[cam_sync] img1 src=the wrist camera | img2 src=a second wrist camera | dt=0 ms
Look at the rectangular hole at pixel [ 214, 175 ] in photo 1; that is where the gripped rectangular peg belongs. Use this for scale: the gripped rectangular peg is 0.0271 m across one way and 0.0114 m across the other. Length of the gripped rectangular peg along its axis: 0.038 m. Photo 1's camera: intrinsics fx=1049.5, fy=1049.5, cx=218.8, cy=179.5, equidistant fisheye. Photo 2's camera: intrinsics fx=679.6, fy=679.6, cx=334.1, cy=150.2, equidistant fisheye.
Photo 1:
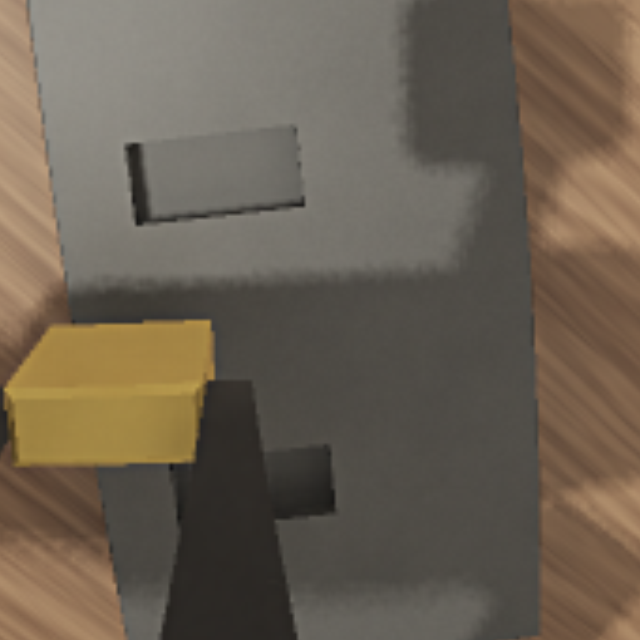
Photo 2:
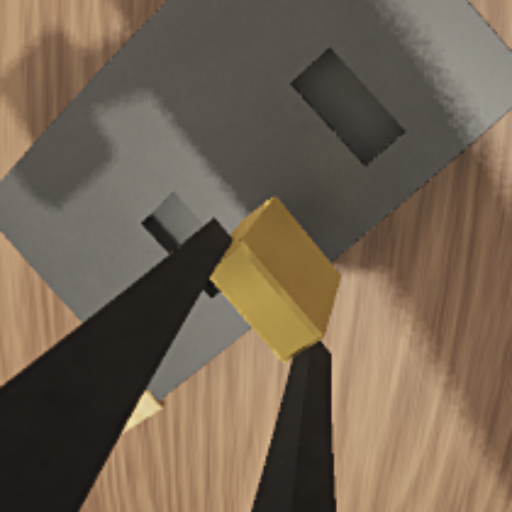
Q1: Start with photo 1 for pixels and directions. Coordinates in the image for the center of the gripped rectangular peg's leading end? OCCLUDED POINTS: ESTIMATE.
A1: (133, 354)
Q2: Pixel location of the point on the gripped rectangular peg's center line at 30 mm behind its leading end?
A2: (111, 410)
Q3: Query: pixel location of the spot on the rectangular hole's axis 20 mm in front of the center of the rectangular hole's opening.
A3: (210, 192)
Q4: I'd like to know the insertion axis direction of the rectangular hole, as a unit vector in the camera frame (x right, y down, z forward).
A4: [0.03, -0.14, 0.99]
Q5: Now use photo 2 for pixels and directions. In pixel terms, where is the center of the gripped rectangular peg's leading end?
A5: (292, 246)
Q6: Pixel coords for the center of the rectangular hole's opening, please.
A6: (192, 246)
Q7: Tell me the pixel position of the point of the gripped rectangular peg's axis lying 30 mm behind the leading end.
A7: (269, 291)
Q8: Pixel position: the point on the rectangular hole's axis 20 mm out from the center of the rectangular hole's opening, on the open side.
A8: (172, 270)
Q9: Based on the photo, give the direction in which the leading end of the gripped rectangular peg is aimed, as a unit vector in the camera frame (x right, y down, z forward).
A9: [0.11, -0.19, 0.98]
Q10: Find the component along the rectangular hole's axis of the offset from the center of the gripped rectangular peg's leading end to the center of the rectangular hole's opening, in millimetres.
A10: 14 mm
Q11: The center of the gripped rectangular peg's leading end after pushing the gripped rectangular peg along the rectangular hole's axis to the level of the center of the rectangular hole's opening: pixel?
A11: (299, 231)
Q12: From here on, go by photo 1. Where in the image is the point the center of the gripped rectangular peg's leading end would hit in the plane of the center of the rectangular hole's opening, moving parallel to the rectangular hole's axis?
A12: (141, 331)
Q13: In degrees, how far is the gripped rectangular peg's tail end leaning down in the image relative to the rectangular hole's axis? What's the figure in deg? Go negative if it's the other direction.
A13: -2
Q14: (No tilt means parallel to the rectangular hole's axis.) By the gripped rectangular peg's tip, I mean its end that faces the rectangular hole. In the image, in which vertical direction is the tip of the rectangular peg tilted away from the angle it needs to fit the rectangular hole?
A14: Down
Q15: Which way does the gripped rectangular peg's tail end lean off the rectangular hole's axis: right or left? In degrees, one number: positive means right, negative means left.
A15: 1
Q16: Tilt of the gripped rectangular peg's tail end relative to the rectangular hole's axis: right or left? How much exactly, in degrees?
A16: Right, 1 degree
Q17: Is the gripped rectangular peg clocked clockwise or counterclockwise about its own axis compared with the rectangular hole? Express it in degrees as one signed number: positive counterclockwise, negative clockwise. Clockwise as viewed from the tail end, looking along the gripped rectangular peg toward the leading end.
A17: -4
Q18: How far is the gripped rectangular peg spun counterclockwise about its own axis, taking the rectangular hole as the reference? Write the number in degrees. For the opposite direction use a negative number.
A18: -4
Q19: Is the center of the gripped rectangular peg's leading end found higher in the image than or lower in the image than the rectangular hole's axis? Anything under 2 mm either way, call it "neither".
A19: Lower
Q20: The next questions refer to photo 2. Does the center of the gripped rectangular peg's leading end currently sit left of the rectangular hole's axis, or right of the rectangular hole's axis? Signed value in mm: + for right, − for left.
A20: 31
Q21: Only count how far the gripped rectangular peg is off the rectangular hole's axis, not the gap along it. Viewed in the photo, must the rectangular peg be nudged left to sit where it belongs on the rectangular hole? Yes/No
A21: Yes
